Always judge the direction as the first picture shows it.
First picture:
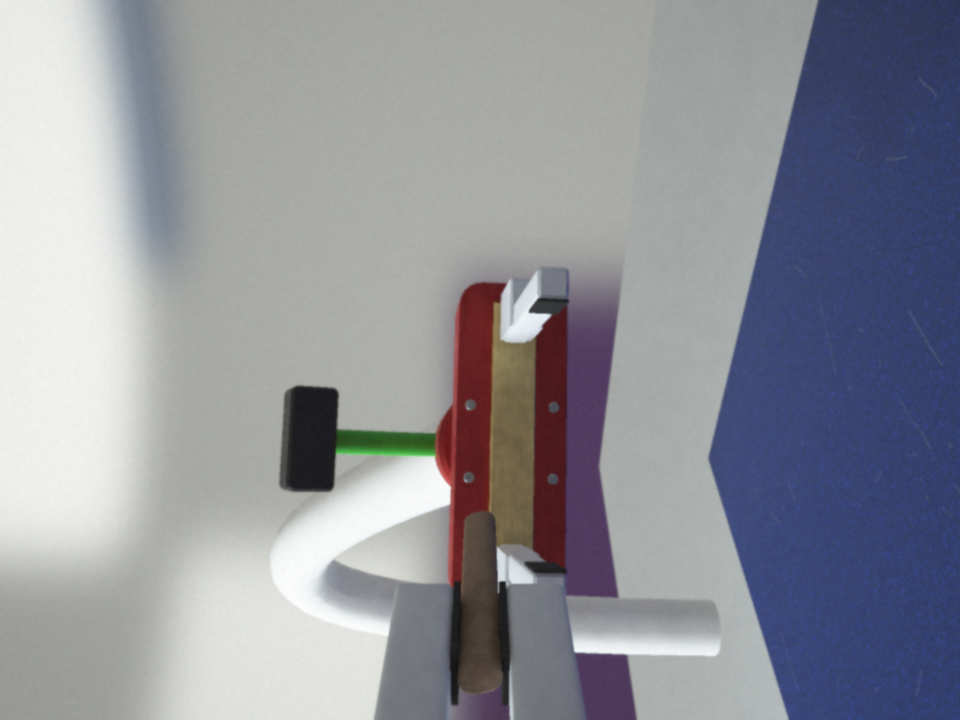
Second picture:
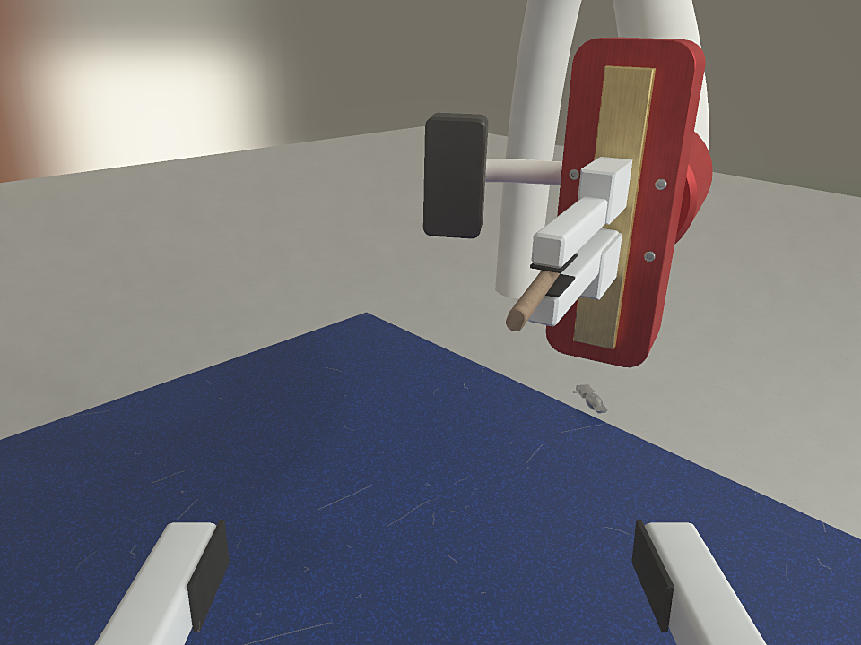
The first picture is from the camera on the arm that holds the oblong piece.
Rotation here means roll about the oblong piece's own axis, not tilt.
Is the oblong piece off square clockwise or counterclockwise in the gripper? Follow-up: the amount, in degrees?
Counterclockwise, 16 deg
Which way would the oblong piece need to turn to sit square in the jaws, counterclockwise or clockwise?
Clockwise
